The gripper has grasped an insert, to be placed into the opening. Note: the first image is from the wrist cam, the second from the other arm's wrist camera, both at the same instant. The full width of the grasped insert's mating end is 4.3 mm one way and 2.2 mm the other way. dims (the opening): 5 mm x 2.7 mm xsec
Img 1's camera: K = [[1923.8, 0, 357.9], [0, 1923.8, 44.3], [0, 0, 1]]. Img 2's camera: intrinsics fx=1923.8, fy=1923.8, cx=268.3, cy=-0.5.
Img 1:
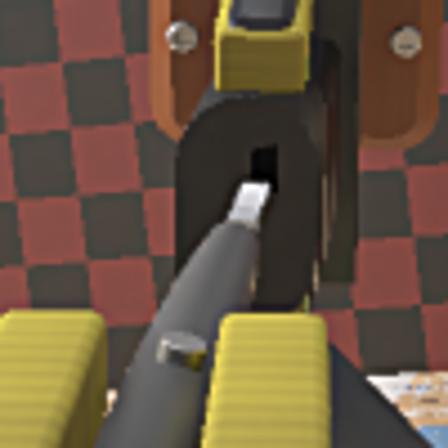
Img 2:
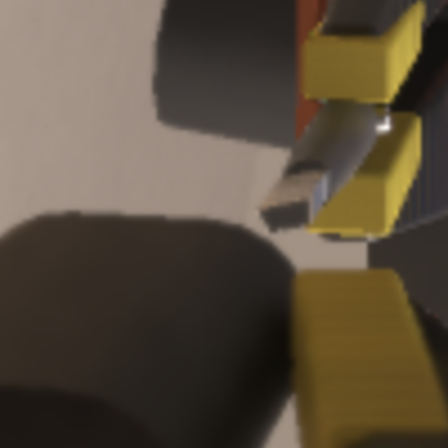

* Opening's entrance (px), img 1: (264, 168)
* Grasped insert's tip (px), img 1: (250, 204)
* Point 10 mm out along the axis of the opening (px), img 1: (258, 188)
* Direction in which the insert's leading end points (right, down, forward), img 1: [0.05, -0.17, 0.98]
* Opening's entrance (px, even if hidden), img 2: (207, 297)
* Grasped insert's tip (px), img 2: (286, 216)
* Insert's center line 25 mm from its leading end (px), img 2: (321, 164)
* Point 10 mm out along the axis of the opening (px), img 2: (237, 258)
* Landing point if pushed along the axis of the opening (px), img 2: (226, 298)
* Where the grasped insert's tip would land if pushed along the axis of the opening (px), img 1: (264, 155)
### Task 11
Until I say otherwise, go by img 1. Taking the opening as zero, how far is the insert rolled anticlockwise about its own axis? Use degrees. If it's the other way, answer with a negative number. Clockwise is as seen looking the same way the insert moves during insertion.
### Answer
-14
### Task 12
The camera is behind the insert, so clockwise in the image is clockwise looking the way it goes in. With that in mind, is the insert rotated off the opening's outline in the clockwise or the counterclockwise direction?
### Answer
It's rotated off in the clockwise direction.
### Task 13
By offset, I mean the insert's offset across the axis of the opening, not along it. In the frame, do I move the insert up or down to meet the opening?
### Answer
down
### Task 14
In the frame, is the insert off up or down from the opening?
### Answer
up
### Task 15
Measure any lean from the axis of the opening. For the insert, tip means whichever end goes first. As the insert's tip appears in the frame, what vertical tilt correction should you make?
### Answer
Tip tilted down
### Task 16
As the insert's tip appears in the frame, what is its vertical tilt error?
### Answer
Tip tilted up
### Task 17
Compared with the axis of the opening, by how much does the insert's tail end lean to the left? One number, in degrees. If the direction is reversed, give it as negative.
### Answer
+3
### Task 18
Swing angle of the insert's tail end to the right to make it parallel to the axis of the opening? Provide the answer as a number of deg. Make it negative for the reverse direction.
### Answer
+3
